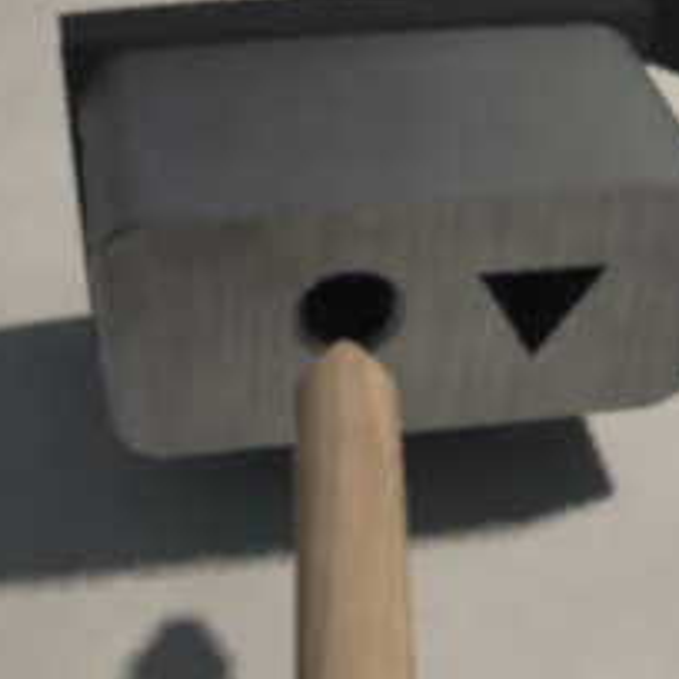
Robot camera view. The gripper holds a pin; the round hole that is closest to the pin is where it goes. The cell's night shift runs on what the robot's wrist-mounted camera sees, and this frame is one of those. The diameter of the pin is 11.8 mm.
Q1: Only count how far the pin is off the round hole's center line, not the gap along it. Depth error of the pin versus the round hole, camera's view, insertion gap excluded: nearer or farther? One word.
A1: nearer
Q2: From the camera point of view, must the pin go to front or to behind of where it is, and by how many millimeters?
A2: To behind, 3.0 mm
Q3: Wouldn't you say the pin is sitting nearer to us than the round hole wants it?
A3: Yes
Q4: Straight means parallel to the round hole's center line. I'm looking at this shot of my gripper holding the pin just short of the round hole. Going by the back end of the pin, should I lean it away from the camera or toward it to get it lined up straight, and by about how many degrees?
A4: Away from the camera, 3°
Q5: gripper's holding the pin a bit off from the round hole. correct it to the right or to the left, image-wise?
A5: to the right
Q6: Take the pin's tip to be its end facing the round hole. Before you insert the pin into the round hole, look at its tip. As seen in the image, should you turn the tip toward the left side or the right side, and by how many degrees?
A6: The left side, 8 degrees
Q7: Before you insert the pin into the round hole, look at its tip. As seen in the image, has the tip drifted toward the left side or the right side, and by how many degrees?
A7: The right side, 8 degrees
